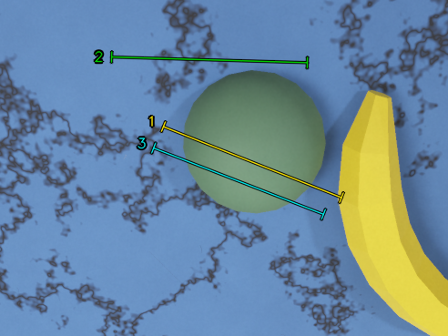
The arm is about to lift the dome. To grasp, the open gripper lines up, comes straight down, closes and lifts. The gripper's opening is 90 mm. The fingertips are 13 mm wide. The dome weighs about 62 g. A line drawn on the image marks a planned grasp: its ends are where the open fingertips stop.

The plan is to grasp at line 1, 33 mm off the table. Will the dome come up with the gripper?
No
